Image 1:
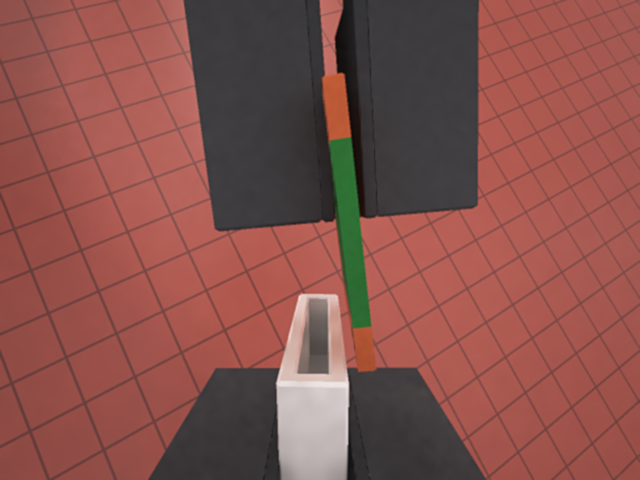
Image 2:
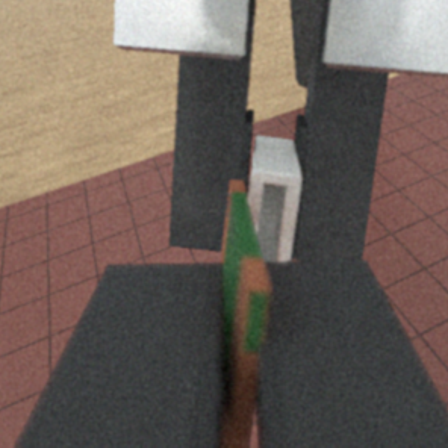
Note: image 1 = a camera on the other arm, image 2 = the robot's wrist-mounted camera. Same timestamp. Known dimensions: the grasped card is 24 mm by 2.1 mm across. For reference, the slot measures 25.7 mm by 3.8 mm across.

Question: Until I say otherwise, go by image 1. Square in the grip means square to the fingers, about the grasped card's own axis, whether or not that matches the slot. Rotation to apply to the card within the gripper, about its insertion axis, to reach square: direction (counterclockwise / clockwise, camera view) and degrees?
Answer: counterclockwise, 7°

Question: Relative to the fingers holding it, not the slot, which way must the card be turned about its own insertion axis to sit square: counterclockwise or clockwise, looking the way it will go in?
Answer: Counterclockwise

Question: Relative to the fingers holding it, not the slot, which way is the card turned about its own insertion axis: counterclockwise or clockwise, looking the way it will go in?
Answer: Clockwise

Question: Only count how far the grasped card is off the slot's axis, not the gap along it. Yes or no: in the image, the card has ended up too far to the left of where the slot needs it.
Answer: No

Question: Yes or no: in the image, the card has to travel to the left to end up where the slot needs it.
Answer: Yes

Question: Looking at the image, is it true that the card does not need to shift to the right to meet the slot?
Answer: Yes

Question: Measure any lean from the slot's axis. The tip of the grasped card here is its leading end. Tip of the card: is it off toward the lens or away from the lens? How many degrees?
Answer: Away from the lens, 3°

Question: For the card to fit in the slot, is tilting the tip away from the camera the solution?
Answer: No

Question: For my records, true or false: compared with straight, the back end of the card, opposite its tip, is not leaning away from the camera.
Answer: True

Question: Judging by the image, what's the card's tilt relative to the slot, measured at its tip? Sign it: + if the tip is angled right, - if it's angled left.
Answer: 7°

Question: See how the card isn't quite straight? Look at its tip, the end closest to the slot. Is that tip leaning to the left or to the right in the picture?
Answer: Right

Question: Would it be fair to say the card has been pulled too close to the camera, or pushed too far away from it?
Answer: pulled

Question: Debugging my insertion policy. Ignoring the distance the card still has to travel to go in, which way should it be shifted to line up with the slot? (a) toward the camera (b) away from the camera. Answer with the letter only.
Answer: b
